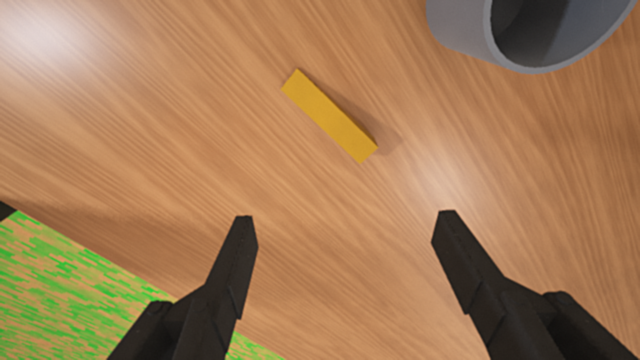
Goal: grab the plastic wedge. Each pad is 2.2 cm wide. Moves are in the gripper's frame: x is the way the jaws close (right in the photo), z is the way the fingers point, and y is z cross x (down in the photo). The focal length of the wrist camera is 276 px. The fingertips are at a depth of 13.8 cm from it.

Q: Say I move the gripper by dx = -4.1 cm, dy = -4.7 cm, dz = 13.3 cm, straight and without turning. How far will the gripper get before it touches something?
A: All the way

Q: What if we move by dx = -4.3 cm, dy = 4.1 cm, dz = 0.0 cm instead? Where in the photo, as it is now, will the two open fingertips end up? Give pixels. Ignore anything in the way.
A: [193, 285] and [345, 281]

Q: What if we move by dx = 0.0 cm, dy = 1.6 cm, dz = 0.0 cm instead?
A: [260, 253] and [428, 249]

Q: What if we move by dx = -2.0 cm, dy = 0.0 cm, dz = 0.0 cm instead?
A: [215, 232] and [393, 228]
